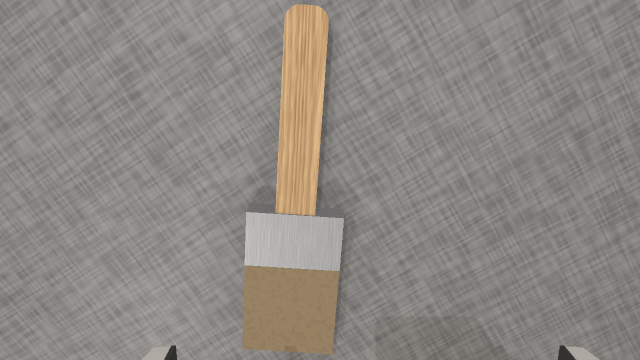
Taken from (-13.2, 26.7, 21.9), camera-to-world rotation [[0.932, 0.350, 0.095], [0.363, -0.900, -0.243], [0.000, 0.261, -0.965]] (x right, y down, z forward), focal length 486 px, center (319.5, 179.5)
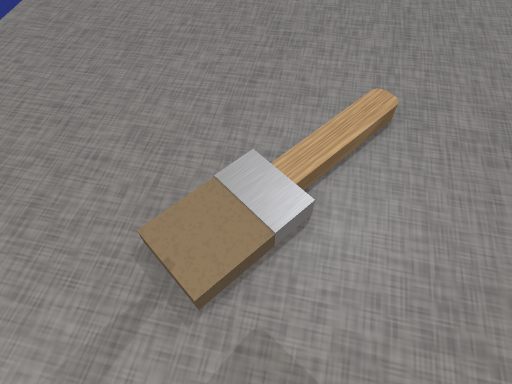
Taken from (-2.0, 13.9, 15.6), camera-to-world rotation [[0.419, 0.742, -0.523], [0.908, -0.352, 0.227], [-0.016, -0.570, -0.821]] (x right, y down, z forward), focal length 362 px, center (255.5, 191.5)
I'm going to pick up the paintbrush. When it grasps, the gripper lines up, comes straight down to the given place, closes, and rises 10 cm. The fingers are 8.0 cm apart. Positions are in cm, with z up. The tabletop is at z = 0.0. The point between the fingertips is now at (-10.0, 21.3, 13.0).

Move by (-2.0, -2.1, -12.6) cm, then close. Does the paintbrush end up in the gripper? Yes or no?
Yes

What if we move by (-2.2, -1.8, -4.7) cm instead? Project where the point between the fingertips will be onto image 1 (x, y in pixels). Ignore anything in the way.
(265, 285)

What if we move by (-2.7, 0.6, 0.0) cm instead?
(257, 286)

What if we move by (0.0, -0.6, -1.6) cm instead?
(352, 332)

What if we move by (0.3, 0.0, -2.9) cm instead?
(367, 291)

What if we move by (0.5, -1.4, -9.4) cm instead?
(343, 244)

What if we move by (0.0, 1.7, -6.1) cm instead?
(369, 196)
